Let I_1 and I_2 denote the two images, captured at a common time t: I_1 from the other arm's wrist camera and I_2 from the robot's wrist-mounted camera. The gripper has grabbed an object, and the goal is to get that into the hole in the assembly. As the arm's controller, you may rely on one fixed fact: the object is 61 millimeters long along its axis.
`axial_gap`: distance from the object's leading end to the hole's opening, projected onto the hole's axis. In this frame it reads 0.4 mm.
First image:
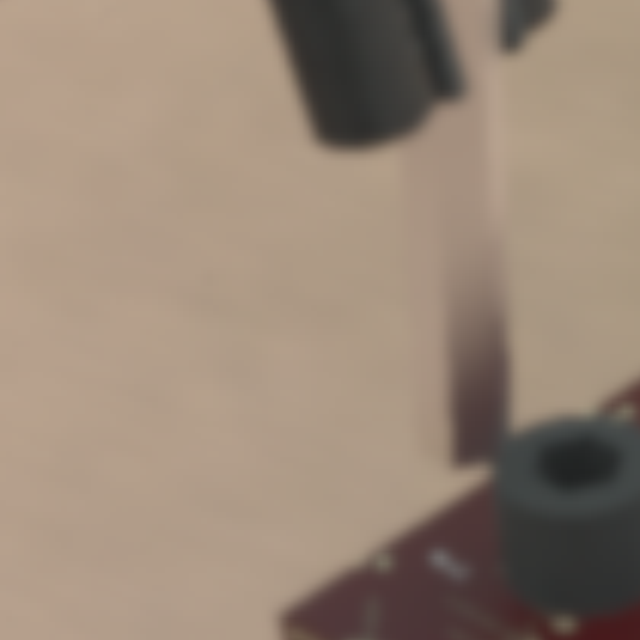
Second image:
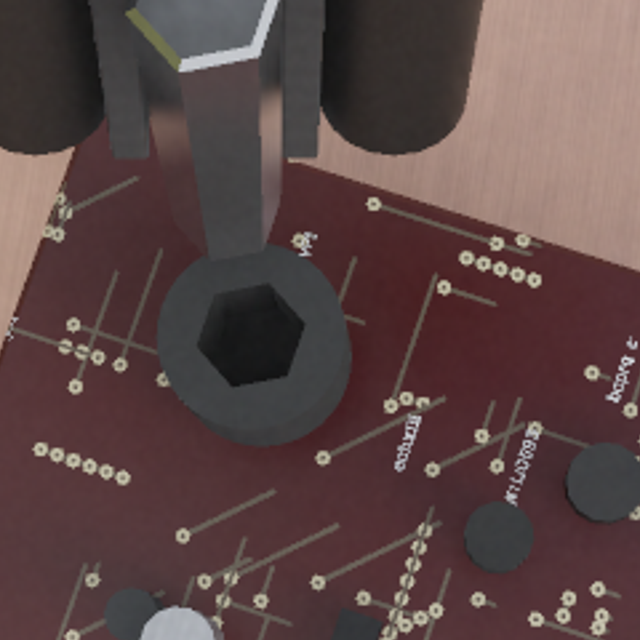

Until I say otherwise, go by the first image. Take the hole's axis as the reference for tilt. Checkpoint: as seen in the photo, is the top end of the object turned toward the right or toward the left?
right

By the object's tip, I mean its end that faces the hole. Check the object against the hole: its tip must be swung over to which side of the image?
Right
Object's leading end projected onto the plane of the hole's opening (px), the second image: [227, 213]
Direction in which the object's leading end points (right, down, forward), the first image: [-0.03, 0.82, 0.57]
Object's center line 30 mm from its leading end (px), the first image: [452, 159]
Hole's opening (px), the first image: [577, 462]
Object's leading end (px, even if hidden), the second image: [227, 212]
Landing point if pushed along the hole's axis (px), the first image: [466, 452]

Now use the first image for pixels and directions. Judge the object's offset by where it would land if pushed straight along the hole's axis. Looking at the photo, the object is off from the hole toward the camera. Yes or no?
No

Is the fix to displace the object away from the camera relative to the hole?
No
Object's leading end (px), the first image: [465, 448]
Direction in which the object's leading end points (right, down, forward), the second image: [0.00, 0.12, 0.99]

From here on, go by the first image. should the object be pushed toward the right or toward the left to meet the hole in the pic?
toward the right
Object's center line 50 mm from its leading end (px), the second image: [210, 47]

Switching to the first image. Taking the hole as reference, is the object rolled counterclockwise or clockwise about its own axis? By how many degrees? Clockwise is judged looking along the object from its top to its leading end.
Counterclockwise, 1 degree

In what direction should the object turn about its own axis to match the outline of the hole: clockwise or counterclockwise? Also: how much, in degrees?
Clockwise, 1 degree
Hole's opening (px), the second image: [250, 335]
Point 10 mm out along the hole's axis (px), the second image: [239, 313]
